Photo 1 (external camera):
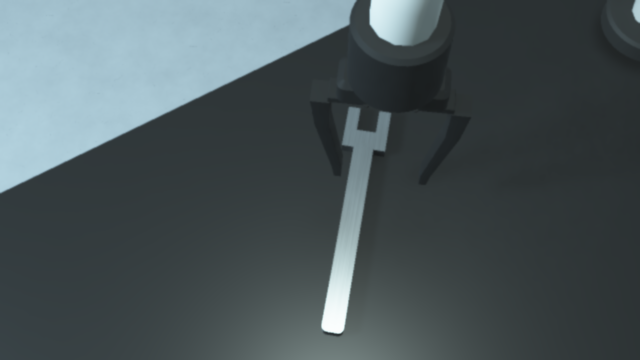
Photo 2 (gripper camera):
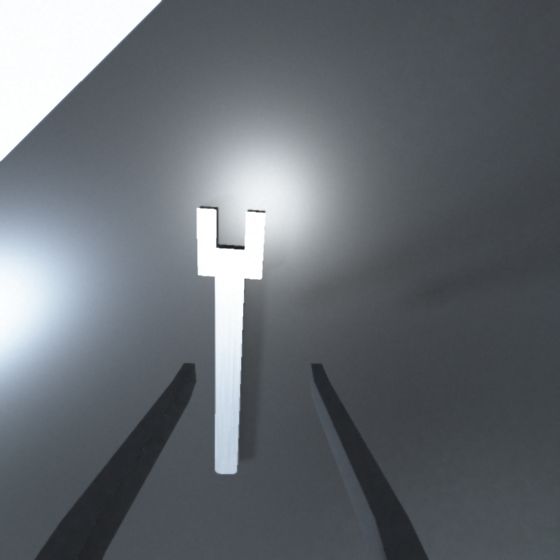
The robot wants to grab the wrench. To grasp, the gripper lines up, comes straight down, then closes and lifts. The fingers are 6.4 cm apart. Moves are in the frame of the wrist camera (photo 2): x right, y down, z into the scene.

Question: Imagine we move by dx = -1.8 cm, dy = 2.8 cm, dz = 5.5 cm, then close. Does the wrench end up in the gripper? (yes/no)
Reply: yes
